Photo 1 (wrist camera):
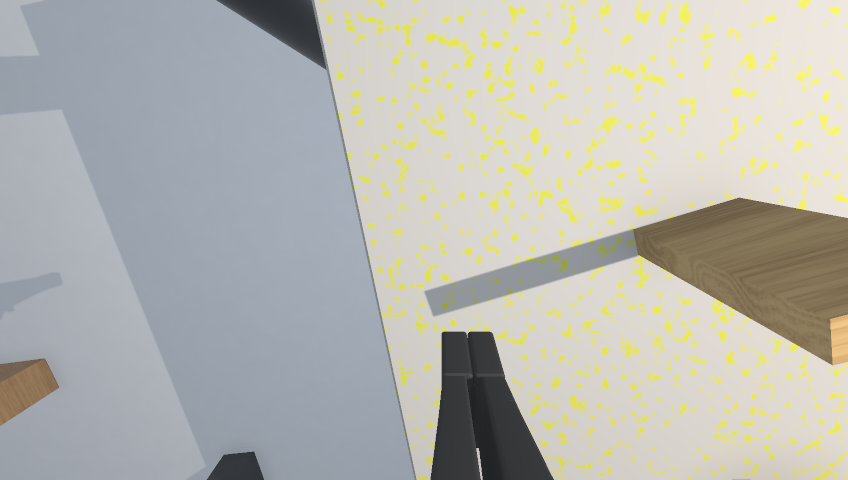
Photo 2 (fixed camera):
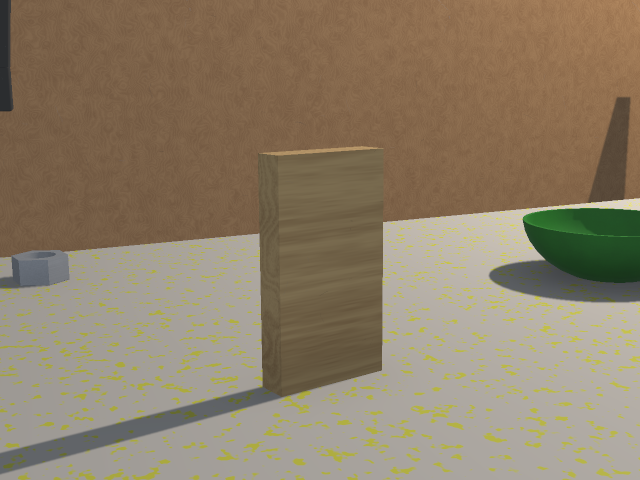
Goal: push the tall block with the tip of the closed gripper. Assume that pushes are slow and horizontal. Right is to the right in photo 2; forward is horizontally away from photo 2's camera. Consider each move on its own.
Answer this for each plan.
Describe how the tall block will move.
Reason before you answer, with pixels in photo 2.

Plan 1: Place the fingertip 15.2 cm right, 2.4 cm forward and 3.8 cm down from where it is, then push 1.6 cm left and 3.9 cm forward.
Center of mass: (323, 267)
Path: (338, 187) to (306, 178)
The push is 10.6 cm up, and the edge of the base is 1.0 cm past the center of mass.
Tipping takes table friction over about 0.1, and most tables have more.
Answer: It starts to tip over.

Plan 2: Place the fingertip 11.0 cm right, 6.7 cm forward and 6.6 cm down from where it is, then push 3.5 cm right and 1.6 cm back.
Center of mass: (323, 267)
Path: (259, 228) to (326, 233)
The push is 7.8 cm up, and the edge of the base is 1.1 cm past the center of mass.
Tipping takes table friction over about 0.1, and most tables have more.
Answer: It starts to tip over.
